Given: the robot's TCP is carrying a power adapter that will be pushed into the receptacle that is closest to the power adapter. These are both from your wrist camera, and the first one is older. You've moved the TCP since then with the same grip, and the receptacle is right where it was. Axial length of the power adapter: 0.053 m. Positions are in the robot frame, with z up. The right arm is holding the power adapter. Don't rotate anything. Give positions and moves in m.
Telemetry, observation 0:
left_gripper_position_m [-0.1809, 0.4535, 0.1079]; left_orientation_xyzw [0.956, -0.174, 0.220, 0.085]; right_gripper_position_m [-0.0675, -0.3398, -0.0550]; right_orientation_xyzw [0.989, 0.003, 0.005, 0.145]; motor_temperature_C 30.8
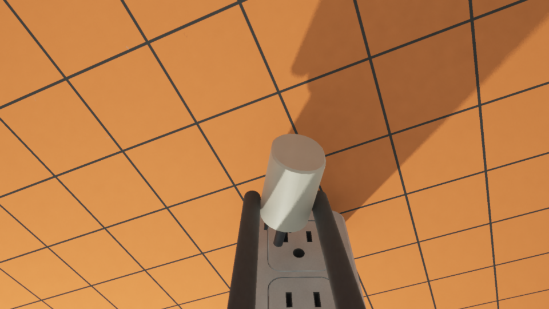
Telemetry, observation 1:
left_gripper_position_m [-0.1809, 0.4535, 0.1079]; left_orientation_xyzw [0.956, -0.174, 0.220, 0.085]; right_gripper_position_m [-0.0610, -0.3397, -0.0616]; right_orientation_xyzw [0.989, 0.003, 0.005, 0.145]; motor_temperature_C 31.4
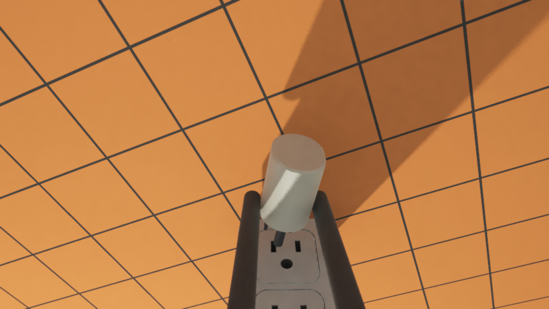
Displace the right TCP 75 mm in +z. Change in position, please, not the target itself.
[0.0000, 0.0000, 0.0750]
